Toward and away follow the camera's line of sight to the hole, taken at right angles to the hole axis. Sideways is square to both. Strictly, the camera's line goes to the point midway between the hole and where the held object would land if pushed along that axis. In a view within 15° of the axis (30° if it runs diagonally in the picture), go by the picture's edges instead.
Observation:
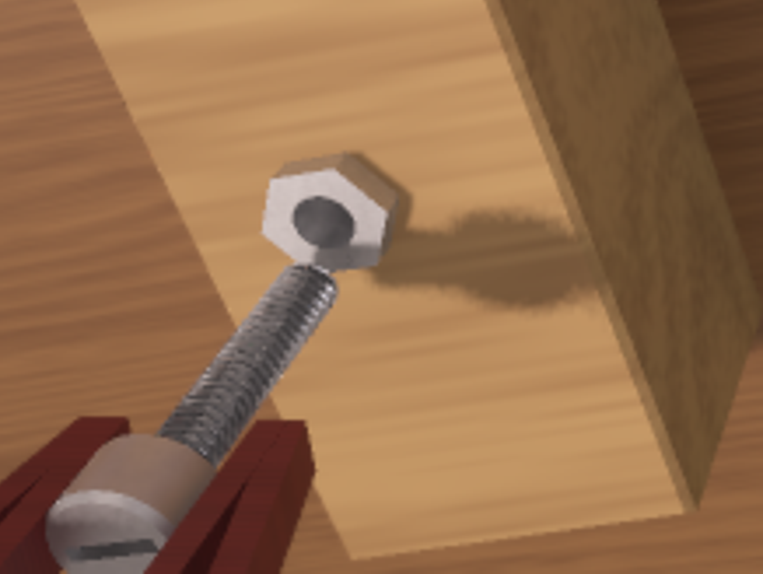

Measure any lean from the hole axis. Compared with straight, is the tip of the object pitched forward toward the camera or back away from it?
The tip is pitched forward toward the camera.
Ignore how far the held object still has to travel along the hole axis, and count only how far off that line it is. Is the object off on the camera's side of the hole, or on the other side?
the other side
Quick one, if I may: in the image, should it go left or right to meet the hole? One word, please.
left
